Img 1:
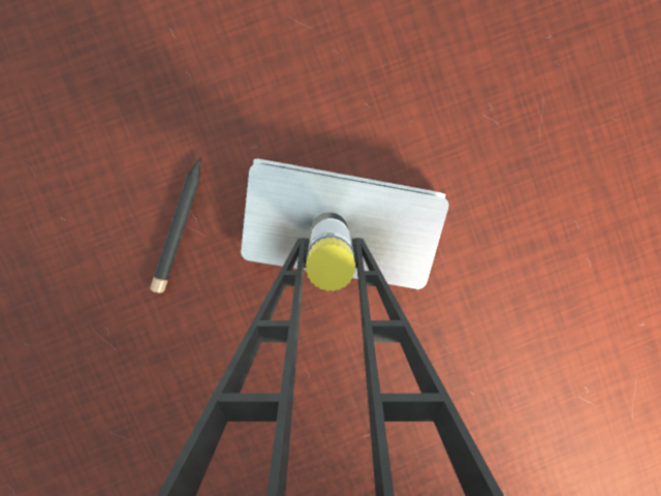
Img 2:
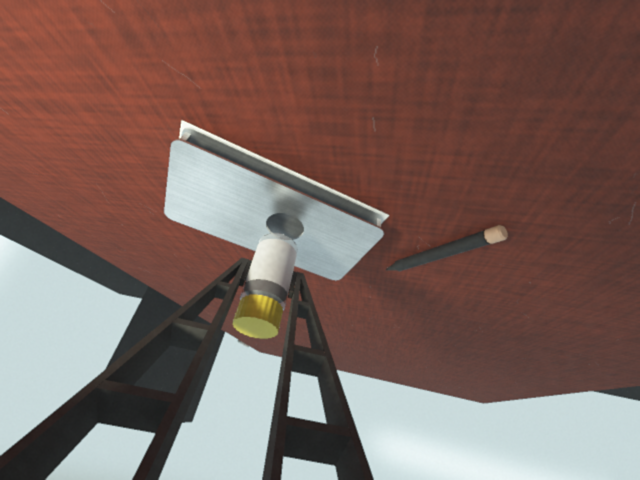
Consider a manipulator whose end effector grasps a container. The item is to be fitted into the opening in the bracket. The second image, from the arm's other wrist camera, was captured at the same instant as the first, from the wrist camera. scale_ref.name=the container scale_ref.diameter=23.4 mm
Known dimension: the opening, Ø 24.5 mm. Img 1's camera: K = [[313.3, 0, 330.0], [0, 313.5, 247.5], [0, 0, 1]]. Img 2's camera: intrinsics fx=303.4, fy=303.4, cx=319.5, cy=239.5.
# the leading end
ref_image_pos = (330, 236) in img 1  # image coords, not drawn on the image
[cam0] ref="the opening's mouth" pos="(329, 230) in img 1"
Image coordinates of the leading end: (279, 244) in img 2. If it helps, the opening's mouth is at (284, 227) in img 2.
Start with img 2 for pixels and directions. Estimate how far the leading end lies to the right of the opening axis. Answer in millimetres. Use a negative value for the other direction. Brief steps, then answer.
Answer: Leading end at (279, 244), opening at (284, 227)
Gap along the axis ≈ 14.8 mm
Pushed straight in, it lands at (283, 226)
Its miss has a component of 0.9 px to the left
Scale that way ≈ 1.59 px/mm
Offset = 0.9 / 1.59 = 0.6 mm
So: -0.6
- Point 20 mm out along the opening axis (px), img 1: (329, 238)
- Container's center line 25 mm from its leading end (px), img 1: (330, 248)
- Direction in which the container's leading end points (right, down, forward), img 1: [0.00, -0.30, 0.95]
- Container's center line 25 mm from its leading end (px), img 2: (269, 278)
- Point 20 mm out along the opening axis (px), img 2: (278, 251)
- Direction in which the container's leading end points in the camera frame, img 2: [0.12, -0.73, 0.67]
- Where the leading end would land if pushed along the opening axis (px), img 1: (330, 230)
